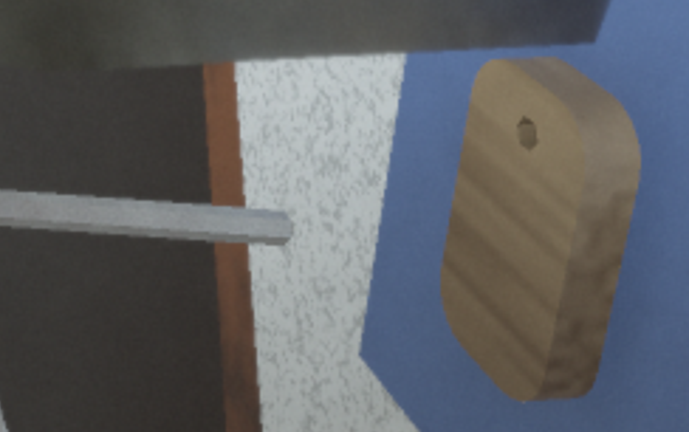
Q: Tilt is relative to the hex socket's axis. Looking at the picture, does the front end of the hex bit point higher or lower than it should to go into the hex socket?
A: lower
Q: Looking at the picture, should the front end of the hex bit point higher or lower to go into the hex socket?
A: higher
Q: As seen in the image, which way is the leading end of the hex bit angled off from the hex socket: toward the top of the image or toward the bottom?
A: bottom
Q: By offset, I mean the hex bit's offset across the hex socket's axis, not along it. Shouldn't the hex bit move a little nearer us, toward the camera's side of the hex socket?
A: No
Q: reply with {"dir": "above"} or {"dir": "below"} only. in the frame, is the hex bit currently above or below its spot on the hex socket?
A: {"dir": "below"}
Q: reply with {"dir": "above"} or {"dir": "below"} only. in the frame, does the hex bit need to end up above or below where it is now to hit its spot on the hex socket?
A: {"dir": "above"}
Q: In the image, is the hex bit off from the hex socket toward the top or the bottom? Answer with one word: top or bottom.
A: bottom
